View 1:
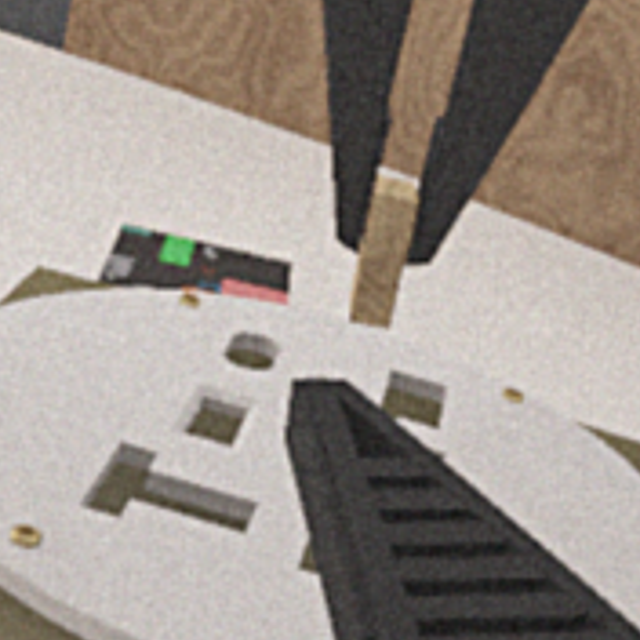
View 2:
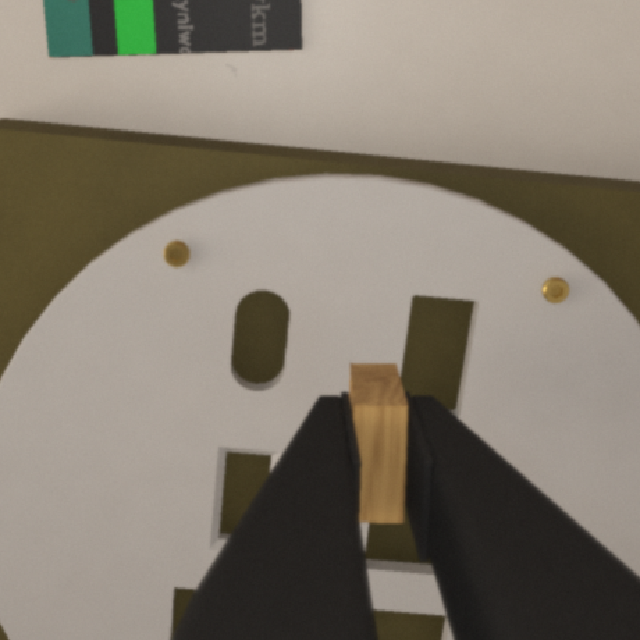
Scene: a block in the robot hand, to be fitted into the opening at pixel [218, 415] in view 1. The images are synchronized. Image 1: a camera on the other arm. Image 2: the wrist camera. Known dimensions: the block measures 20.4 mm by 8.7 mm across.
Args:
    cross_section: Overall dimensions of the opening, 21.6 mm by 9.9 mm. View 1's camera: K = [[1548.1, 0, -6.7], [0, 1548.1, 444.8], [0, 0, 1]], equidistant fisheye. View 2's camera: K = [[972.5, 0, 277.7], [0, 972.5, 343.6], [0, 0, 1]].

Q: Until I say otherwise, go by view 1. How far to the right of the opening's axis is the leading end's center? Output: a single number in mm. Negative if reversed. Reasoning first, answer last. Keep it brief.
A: Leading end at (368, 313), opening at (218, 415)
Gap along the axis ≈ 17.9 mm
Pushed straight in, it lands at (347, 390)
Its miss has a component of 118.4 px to the right
Scale that way ≈ 4.89 px/mm
Offset = 118.4 / 4.89 = 24.2 mm
Answer: +24.2

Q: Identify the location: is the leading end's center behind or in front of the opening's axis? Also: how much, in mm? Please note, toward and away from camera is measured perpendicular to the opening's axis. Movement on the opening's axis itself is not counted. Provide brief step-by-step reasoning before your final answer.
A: View 1: leading end at (368, 313), opening at (218, 415)
View 2: leading end at (371, 414), opening at (244, 501)
Let g be the gap along the axis, d the offset away from view 1's camera, and s the offset to the right in view 1
s ≈ 24.2 mm
In view 1 it looks 28.0 mm out along the axis: 0.91 g + 0.41 d - 0.02 s = 28.0
In view 2 it looks -18.0 mm out along the axis: 0.47 g - 0.88 d - 0.03 s = -18.0
Solving: g = 18.1 mm, d = 29.3 mm
Answer: 29.3 mm behind

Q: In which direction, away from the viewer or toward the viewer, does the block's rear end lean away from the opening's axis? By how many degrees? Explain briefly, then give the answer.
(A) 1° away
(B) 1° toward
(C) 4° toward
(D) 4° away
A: If it were straight, the block would be seen about 71° from end-on
It's seen about 75° from end-on
Its rear end leans 75 - 71 = 4° away from the viewer, so its leading end points toward the viewer
Answer: D

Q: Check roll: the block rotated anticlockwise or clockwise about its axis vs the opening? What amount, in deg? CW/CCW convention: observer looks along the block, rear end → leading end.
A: 6° anticlockwise
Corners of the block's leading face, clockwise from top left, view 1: (348, 297), (388, 305), (390, 331), (348, 322)
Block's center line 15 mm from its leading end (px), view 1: (383, 244)
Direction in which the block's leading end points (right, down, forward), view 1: [-0.13, 0.92, 0.38]
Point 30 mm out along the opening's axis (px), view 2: (239, 576)
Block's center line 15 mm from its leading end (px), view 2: (375, 440)
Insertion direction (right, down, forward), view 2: [0.00, -0.32, 0.95]
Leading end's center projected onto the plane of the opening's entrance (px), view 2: (363, 380)

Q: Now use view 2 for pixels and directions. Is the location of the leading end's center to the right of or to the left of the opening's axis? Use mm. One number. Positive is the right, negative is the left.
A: +26.9

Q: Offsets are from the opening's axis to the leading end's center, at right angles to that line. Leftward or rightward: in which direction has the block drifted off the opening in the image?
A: Rightward
